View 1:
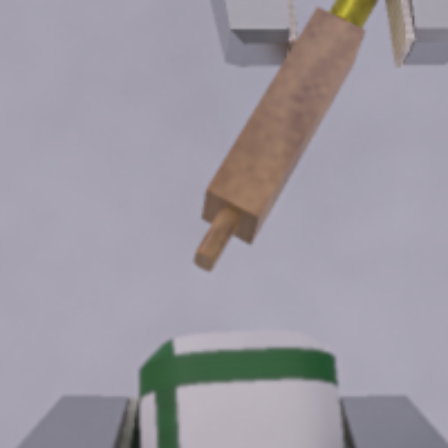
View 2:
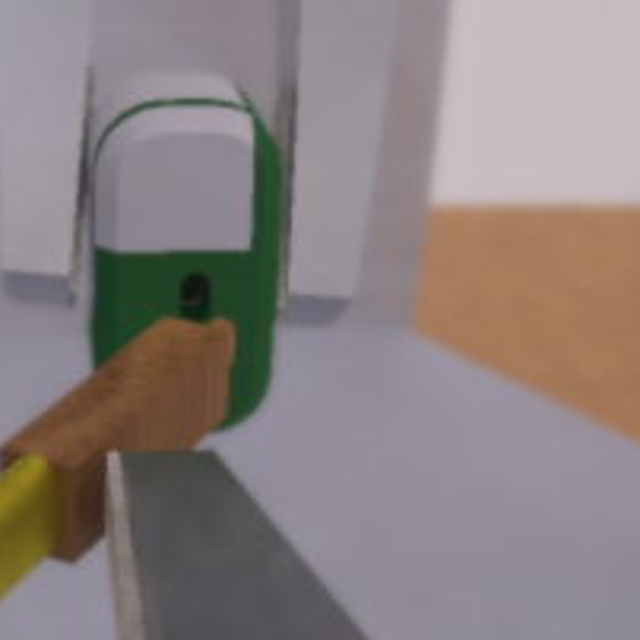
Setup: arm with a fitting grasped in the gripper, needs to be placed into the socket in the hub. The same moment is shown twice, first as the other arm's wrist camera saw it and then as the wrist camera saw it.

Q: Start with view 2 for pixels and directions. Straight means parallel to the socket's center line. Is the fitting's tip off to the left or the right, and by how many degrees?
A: The right, 31°
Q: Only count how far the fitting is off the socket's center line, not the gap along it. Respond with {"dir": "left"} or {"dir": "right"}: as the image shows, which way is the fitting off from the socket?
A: {"dir": "right"}
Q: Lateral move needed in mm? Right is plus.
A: -1.2 mm
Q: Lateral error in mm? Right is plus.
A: 1.2 mm
